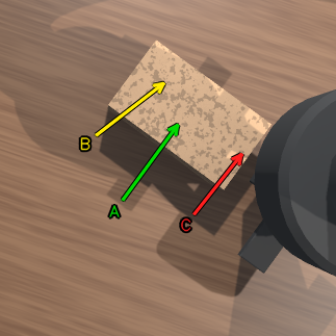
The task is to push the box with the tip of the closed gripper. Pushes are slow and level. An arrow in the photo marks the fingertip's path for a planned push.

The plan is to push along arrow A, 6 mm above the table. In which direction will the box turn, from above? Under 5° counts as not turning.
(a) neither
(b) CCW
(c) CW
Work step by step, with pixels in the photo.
The push goes from (123, 199) to (177, 125).
In the photo, it goes mostly up.
The center of mass is at (186, 116).
The push's line passes through the center of mass.
Pushing up, through the center of mass, slides it with almost no turn.
Answer: a
